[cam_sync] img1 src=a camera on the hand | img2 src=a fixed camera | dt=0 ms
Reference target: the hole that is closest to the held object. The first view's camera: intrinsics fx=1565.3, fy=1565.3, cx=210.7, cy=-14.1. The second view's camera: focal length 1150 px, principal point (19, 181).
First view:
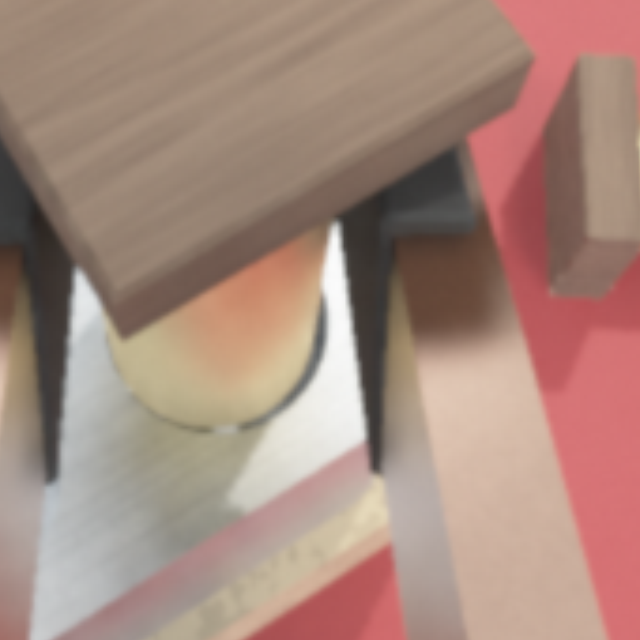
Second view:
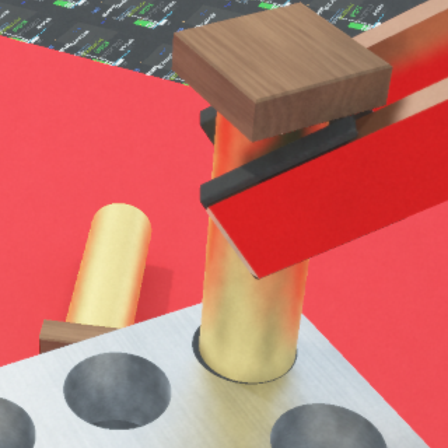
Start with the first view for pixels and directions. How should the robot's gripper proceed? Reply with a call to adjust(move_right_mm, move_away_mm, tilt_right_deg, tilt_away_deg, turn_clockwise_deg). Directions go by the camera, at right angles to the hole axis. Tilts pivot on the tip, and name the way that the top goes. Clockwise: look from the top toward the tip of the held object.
adjust(0.8, 0.6, 0, 0, 0)
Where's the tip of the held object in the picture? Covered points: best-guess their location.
(210, 324)
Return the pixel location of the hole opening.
(217, 319)
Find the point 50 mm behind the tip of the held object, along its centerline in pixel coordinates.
(206, 161)
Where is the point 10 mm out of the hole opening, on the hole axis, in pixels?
(217, 293)
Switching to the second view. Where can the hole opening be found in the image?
(244, 346)
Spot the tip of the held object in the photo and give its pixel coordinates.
(247, 348)
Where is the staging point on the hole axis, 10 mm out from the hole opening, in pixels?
(247, 315)
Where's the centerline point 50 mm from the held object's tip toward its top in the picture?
(265, 179)
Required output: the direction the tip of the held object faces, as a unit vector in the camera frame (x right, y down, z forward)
[0.03, 0.82, 0.57]
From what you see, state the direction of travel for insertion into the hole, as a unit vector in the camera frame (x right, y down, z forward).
[0.03, 0.82, 0.57]
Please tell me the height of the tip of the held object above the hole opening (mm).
0.2 mm
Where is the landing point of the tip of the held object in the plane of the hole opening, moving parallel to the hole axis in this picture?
(246, 349)
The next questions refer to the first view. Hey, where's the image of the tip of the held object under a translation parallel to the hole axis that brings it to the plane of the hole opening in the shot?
(210, 324)
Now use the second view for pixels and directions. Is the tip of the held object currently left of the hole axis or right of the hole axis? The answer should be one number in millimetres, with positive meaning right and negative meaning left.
+0.7
